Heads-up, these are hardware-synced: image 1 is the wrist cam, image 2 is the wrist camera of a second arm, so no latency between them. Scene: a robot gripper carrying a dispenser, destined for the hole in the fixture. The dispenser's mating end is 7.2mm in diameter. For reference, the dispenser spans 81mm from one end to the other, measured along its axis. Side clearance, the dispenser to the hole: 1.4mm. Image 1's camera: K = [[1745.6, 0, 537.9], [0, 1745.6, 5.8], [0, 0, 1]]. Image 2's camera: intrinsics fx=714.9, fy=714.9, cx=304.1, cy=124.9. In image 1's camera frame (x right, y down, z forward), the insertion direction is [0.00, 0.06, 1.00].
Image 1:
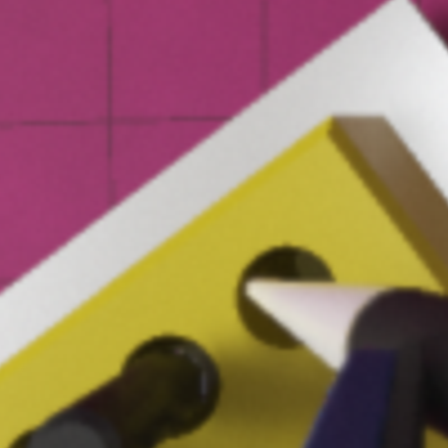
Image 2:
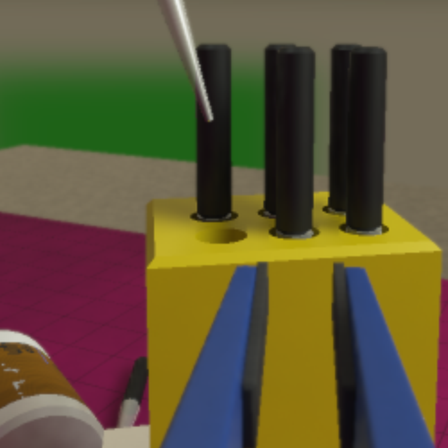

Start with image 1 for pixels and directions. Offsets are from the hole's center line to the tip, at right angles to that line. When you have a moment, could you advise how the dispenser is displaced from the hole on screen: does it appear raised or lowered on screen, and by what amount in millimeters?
Raised, 3.0 mm
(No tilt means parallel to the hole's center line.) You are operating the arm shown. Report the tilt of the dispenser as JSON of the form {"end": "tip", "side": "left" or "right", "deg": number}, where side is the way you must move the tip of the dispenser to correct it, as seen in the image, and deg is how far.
{"end": "tip", "side": "right", "deg": 20}
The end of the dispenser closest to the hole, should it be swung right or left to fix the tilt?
It should be swung right.
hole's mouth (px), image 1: [286, 297]
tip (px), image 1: [256, 288]
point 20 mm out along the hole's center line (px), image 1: [254, 320]
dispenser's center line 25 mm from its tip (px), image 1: [325, 315]
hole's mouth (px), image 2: [221, 235]
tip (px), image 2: [209, 121]
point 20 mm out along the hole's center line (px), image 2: [220, 132]
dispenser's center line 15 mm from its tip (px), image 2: [184, 43]
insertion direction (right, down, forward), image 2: [-0.01, 0.99, 0.15]
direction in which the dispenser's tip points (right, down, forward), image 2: [0.31, 0.95, 0.01]
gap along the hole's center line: 22.5 mm
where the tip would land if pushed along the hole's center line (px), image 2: [210, 239]
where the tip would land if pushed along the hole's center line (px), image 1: [292, 266]
